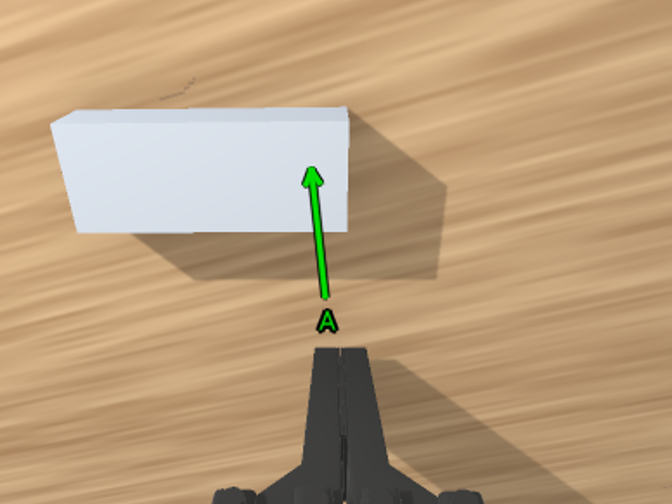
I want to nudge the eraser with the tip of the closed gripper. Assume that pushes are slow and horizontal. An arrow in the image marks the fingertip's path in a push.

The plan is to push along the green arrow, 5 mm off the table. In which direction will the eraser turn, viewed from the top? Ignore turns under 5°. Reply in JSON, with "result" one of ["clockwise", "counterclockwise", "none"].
{"result": "counterclockwise"}
